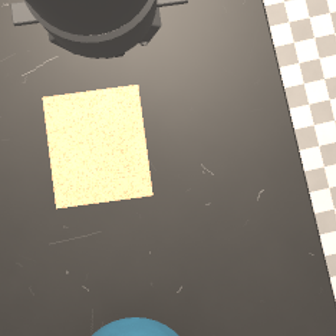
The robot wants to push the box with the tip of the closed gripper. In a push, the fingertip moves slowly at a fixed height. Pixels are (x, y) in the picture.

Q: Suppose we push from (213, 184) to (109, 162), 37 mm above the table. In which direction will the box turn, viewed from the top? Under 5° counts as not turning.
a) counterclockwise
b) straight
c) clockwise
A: c

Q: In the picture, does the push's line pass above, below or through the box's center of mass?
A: Below it

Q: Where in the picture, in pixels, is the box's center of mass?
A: (102, 144)
